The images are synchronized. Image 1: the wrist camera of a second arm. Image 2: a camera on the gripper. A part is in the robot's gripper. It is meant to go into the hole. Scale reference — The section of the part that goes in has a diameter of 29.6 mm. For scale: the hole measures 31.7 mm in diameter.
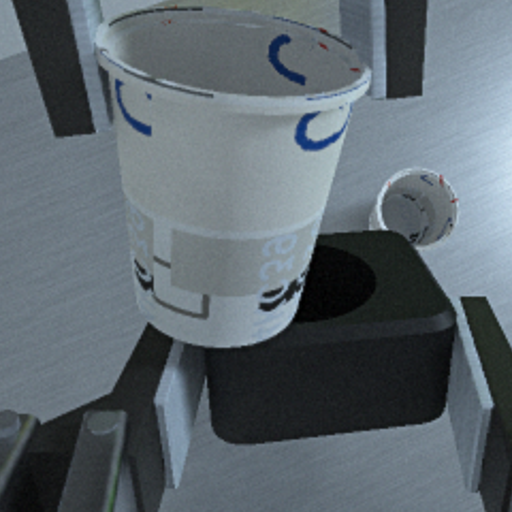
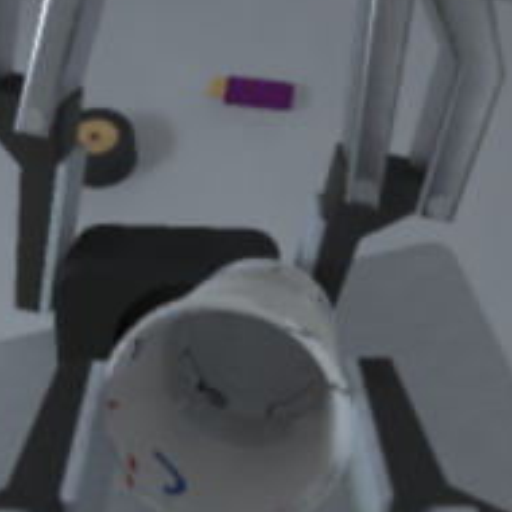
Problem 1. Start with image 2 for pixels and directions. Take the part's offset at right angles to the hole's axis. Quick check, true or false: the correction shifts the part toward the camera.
False
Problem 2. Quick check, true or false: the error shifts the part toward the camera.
True
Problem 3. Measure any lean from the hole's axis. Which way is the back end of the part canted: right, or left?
It's canted left.
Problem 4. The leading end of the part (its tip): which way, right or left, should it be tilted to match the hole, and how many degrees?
Left, 7.6°
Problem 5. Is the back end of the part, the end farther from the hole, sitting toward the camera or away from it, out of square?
Toward the camera
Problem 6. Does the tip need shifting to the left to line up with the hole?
yes
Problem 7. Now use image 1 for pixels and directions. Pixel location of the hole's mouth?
[297, 279]
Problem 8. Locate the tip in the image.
[218, 294]
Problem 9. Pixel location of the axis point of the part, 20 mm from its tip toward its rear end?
[225, 200]
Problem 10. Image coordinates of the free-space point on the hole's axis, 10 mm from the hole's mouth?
[296, 234]
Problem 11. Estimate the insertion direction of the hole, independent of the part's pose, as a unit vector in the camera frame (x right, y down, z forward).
[0.00, 0.87, 0.50]
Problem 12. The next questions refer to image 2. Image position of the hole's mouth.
[186, 352]
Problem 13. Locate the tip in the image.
[262, 328]
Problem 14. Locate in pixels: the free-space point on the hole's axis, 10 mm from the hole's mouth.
[181, 374]
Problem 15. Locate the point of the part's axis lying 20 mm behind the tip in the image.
[247, 362]
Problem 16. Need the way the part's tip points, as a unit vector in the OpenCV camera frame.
[0.19, -0.31, 0.93]
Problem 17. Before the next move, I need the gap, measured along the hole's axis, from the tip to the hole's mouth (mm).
3 mm
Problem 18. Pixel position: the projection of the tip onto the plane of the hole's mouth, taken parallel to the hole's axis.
[262, 322]
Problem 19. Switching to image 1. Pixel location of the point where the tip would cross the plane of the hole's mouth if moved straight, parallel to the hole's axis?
[219, 306]
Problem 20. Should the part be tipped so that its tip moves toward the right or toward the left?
Its tip should move toward the right.
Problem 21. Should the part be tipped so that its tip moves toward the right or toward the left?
Its tip should move toward the right.
